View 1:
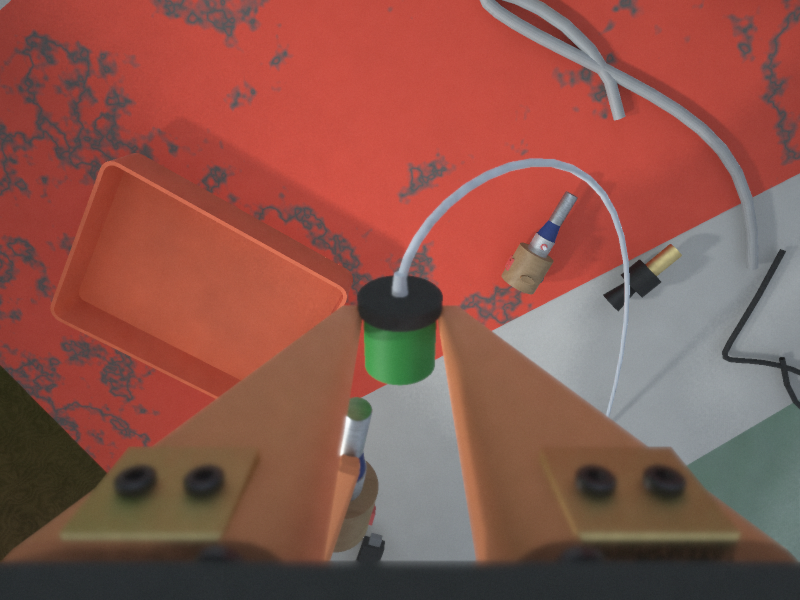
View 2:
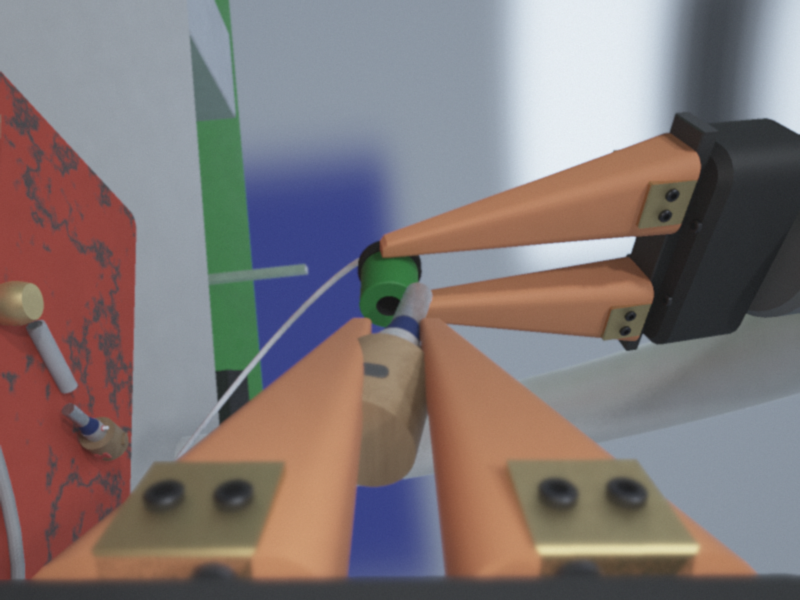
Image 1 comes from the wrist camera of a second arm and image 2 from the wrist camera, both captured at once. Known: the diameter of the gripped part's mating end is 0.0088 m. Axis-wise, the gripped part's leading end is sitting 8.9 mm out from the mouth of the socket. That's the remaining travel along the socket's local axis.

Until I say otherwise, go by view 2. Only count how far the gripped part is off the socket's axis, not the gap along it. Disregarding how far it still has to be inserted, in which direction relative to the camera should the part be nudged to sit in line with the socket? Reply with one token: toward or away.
away
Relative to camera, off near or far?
Near
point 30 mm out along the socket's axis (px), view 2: (388, 370)
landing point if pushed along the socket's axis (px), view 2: (417, 277)
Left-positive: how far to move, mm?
9.7 mm
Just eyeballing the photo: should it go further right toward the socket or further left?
It should go further left.
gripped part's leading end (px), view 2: (418, 294)
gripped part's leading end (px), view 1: (357, 408)
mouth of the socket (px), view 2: (389, 306)
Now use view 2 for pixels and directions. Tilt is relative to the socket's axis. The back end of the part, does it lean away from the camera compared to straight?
No
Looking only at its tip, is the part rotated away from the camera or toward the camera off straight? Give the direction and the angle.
Away from the camera, 10°
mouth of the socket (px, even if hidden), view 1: (399, 364)
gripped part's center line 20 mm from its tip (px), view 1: (349, 447)
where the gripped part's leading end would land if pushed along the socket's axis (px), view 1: (356, 384)
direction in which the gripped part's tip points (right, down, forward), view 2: [0.22, -0.48, 0.85]
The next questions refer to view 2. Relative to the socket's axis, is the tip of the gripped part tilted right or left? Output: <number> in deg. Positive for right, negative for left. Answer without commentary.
13
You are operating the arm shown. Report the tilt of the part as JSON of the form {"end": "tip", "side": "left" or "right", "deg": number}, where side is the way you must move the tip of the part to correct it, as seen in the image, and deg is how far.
{"end": "tip", "side": "left", "deg": 13}
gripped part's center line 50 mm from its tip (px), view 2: (379, 393)
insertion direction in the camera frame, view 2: [-0.01, -0.64, 0.77]
